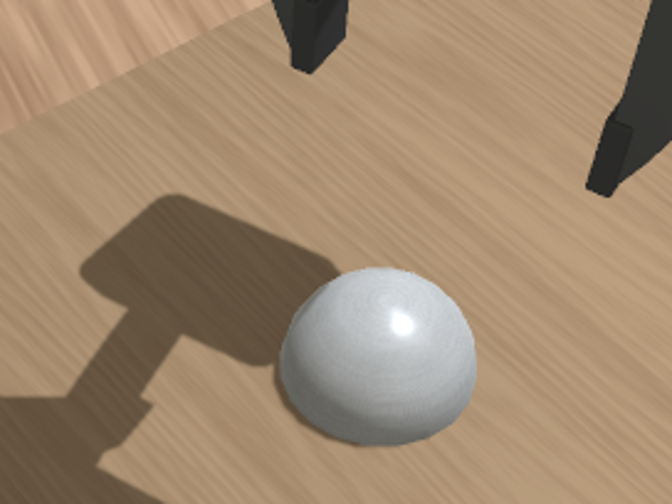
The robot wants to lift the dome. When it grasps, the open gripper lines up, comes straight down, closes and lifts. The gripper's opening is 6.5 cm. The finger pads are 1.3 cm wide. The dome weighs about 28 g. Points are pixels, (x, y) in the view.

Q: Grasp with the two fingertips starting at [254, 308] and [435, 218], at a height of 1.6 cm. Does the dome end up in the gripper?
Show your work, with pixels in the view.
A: Way in: clear.
The fingers overlap it by 0.4 cm from their tips.
They only catch its edge, so the first finger pushes it aside.
Answer: No
